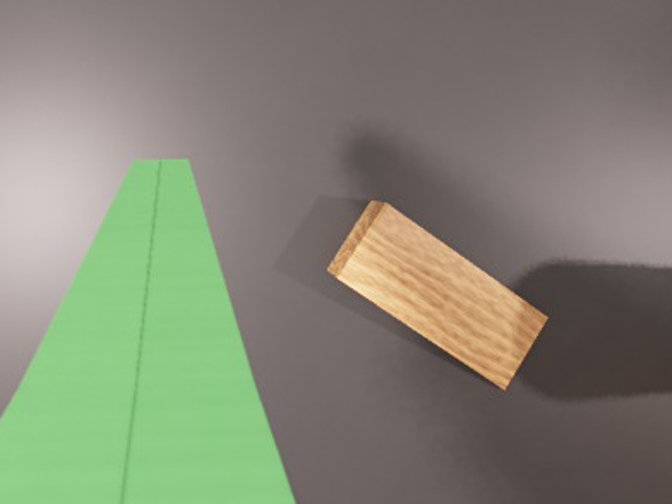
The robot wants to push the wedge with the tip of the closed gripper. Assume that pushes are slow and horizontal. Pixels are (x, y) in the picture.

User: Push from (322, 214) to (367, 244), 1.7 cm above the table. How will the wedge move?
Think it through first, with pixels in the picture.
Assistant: In the picture, it goes mostly right.
The center of mass is at (419, 280). Projected to the push's height, it's at (425, 283).
The push's line passes through the center of mass.
Pushing right, through the center of mass, slides it with almost no turn.
Answer: It slides along with almost no turn.
